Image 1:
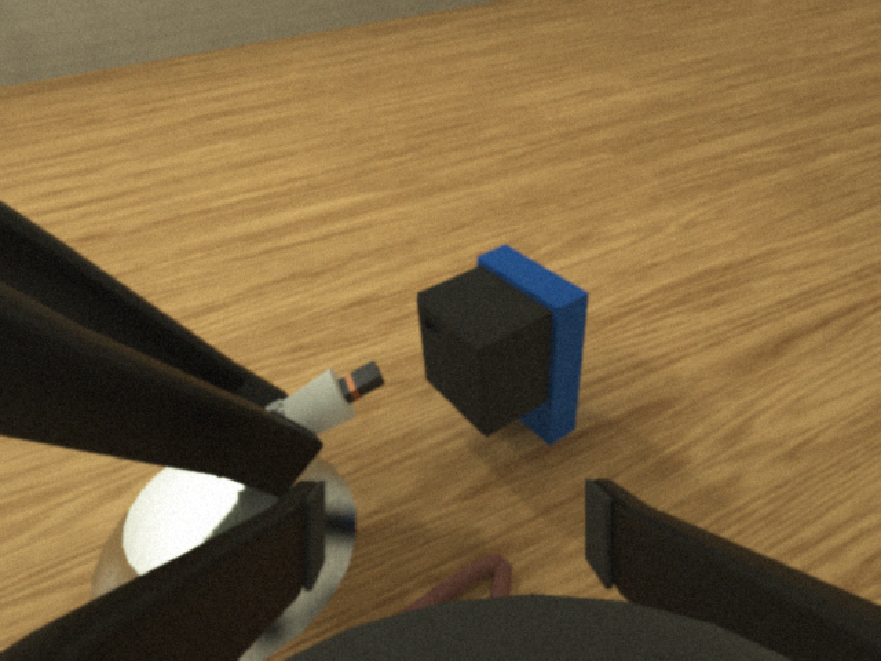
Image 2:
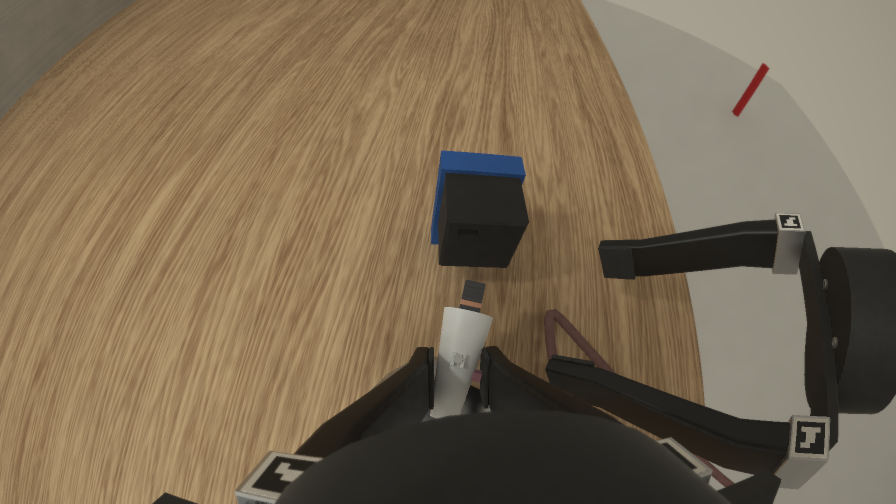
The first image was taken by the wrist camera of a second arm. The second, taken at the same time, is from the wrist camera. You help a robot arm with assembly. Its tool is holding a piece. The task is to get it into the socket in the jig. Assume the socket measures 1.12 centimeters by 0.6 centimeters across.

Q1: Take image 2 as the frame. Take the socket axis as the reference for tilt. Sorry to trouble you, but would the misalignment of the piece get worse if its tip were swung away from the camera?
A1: No
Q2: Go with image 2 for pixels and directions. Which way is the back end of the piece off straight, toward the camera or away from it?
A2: Away from the camera, by 15°.
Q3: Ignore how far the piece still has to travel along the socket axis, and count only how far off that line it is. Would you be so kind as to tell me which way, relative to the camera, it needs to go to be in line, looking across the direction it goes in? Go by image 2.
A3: Toward the camera
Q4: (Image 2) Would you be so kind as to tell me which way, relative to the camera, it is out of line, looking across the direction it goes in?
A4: Away from the camera
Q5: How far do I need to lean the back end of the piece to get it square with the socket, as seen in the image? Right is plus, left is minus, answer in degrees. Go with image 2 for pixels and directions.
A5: 16°
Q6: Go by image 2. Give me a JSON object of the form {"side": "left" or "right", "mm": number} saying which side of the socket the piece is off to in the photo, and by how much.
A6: {"side": "right", "mm": 2}
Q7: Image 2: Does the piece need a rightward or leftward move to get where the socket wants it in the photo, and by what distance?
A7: Leftward, 2 mm
